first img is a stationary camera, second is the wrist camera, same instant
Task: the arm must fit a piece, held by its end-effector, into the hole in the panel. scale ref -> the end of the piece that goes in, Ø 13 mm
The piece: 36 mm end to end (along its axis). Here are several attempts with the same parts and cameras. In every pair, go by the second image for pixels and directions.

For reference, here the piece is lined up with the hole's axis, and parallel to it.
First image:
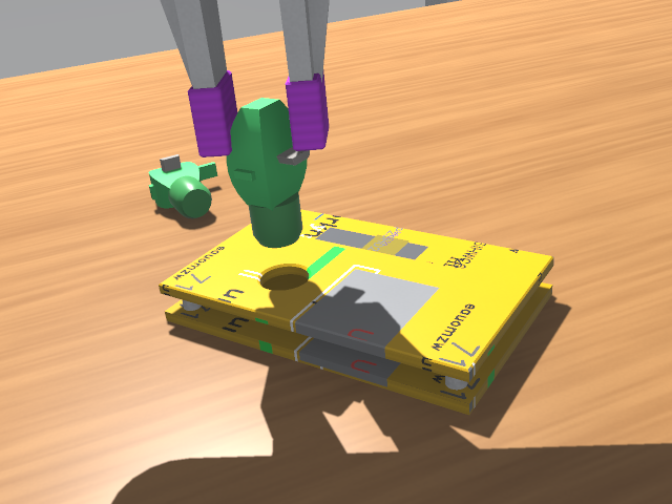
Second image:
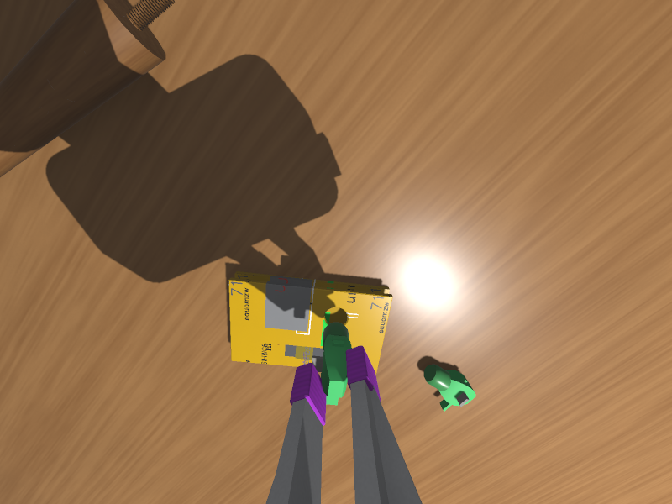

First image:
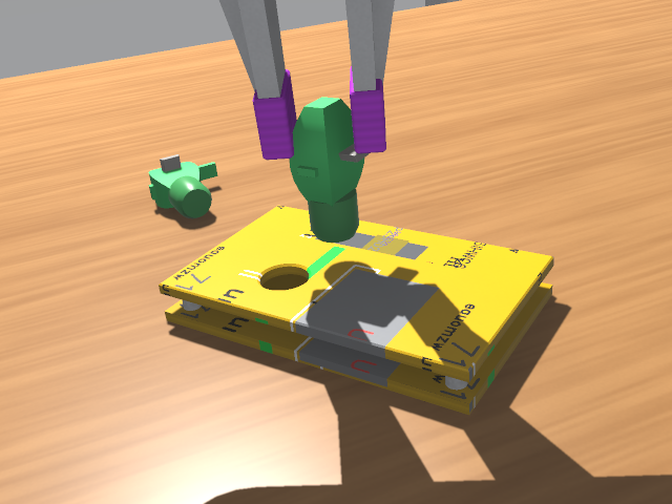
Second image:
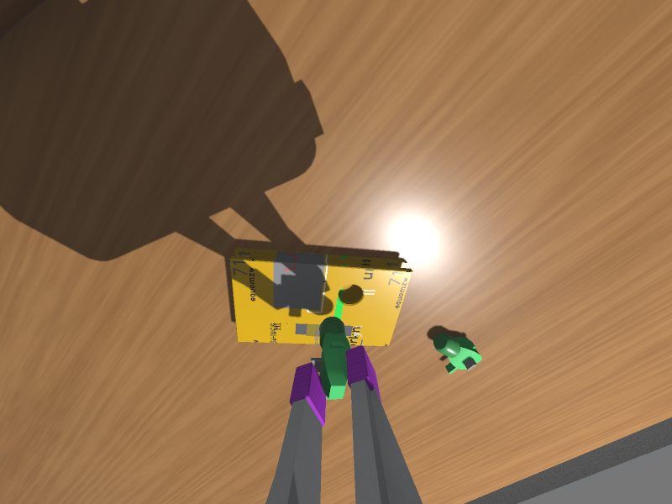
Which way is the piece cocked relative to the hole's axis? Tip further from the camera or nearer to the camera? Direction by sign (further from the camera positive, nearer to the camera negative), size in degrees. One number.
0.0
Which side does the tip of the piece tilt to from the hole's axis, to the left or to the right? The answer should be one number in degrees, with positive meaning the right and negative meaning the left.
0.0
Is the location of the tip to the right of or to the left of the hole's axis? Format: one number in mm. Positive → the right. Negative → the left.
-12
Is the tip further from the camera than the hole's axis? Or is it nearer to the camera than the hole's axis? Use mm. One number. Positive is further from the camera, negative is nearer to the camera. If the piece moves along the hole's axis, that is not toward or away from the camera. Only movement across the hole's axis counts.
10
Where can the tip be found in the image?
[331, 324]
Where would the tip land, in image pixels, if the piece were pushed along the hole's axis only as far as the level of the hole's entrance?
[331, 312]
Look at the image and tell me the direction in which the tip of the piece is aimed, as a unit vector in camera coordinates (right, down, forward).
[-0.07, -0.47, 0.88]
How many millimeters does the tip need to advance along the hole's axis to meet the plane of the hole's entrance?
8 mm

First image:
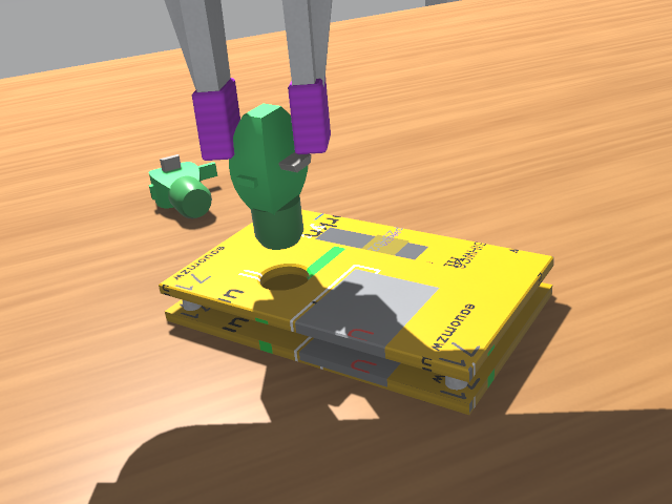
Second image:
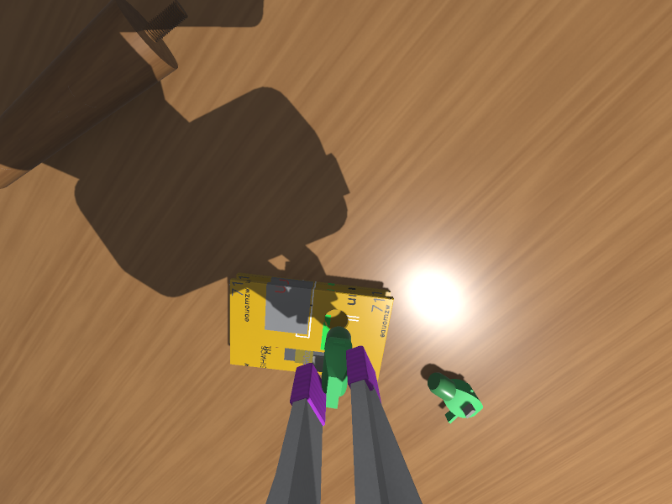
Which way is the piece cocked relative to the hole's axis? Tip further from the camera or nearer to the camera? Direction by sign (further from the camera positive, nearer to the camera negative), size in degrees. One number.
3.1
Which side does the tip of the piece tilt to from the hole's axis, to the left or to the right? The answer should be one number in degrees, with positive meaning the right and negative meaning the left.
2.0
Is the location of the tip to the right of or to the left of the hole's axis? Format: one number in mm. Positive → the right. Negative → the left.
2
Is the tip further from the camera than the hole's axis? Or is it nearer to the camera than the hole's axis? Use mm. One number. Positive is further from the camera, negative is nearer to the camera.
3
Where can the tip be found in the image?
[338, 335]
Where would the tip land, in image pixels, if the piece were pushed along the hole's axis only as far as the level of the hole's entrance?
[339, 325]
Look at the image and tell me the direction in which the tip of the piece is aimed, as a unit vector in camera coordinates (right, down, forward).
[0.06, -0.21, 0.98]
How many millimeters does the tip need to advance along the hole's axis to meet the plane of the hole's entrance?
9 mm
